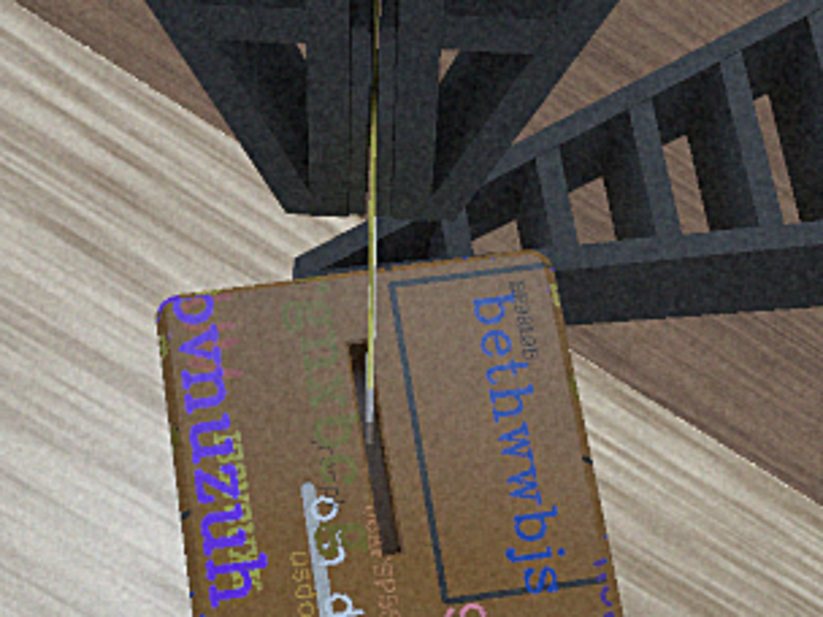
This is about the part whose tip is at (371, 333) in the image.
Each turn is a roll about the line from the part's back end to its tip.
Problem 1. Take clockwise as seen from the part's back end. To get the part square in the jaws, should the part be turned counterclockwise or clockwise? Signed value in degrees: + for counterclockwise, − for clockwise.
-2
